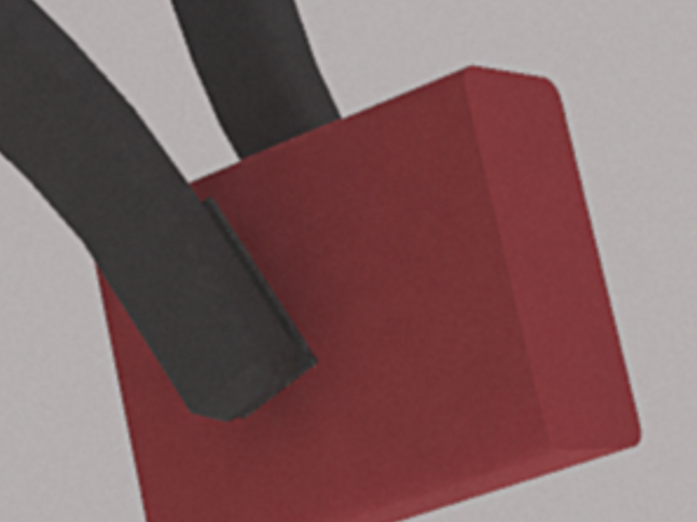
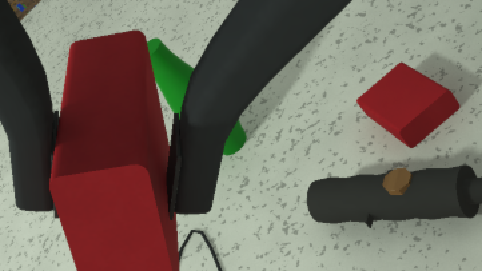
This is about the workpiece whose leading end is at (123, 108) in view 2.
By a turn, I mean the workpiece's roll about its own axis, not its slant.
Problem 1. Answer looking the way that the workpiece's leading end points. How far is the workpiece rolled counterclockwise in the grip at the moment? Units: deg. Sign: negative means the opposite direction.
14
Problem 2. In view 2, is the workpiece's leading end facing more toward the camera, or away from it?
Away
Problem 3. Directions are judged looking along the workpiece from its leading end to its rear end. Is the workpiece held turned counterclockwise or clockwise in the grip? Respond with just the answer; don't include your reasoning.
Clockwise
